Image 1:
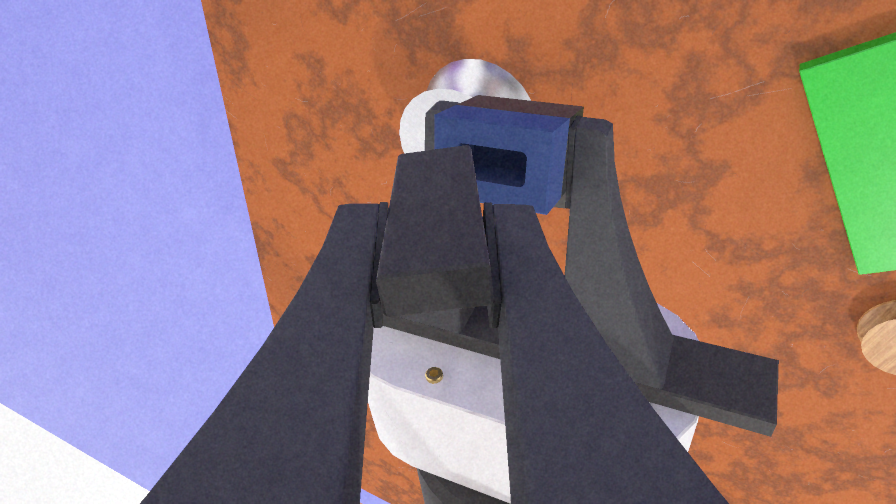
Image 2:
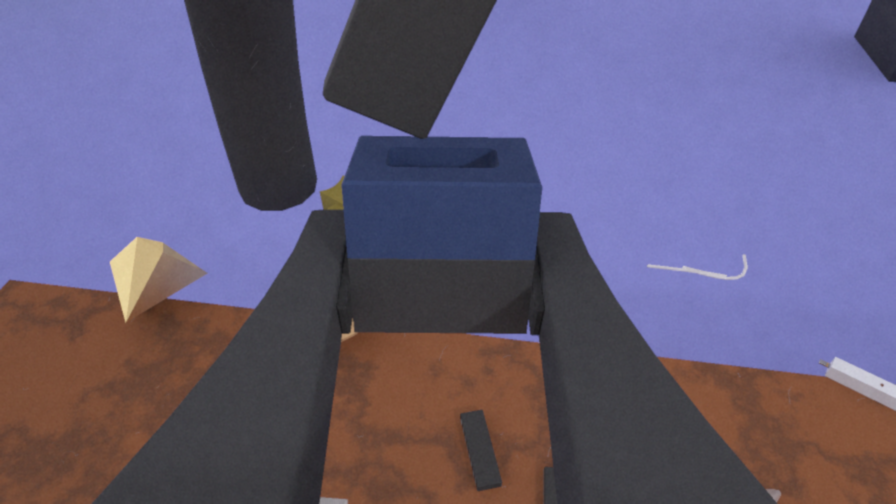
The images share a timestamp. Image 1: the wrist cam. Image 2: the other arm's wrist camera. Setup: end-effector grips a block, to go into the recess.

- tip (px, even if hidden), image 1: [436, 164]
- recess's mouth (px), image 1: [489, 165]
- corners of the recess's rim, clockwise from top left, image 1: [455, 142], [527, 152], [524, 188], [454, 176]
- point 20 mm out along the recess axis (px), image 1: [447, 196]
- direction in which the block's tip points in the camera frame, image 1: [-0.02, -0.48, 0.88]
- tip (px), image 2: [374, 111]
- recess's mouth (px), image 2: [442, 157]
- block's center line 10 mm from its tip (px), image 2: [406, 41]
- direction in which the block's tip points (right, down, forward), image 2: [-0.45, 0.75, 0.49]
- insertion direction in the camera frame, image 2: [-0.01, 0.86, 0.51]
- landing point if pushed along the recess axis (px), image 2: [377, 155]
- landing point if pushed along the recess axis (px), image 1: [449, 156]
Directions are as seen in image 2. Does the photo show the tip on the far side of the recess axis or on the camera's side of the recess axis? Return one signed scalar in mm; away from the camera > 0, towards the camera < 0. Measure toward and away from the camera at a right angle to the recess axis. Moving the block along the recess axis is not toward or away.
1
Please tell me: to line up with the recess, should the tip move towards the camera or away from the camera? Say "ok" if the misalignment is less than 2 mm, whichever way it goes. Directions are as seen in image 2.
ok
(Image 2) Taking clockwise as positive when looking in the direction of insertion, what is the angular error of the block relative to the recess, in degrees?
-8°
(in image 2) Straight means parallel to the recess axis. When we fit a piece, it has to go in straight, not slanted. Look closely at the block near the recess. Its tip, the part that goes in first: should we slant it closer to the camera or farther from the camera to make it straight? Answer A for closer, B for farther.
A
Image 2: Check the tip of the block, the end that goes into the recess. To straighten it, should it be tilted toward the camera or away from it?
Toward the camera
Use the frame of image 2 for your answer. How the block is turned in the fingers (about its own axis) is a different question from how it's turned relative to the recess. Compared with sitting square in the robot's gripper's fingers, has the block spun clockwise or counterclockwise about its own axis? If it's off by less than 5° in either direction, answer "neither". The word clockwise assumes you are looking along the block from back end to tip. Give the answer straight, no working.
counterclockwise
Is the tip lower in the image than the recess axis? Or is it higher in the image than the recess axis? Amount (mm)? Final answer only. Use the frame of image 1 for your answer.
1 mm higher
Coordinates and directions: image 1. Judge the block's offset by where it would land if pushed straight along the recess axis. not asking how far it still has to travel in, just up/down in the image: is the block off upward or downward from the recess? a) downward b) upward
b
